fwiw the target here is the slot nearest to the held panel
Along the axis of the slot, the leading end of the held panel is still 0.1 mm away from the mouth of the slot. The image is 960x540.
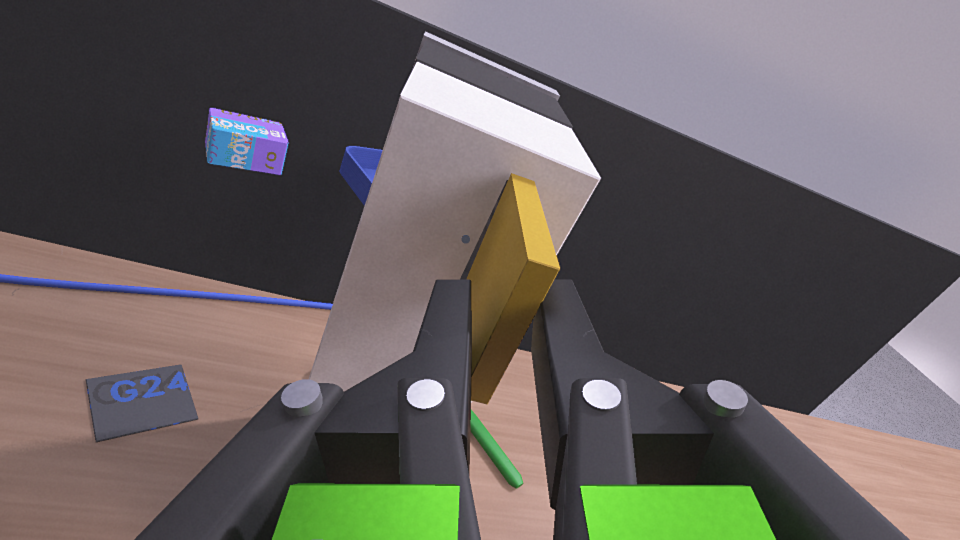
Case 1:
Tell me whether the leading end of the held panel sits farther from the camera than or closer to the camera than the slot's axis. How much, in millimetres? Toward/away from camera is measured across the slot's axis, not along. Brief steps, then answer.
Leading end at (496,238), slot at (491,248)
Gap along the axis ≈ 0.1 mm
Pushed straight in, it lands at (496,237)
Its miss has a component of 9.9 px closer to the camera
Scale that way ≈ 3.8 px/mm
Offset = 9.9 / 3.8 = 2.6 mm
=> Closer, 2.6 mm
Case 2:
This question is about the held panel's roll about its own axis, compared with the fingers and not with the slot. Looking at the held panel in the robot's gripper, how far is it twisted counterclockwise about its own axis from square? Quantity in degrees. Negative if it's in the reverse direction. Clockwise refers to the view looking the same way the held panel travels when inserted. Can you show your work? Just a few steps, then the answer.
Across its leading end, its midline runs from (485,234) to (506,241)
Square in the fingers, that would run from (484,238) to (507,237)
So it's rolled about 20° clockwise
=> -20
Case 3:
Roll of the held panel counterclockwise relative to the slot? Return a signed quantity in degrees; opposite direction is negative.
3
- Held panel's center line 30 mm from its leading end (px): (503,317)
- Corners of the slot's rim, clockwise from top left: (506,179), (537,191), (478,306), (451,297)
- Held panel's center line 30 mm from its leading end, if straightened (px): (503,317)
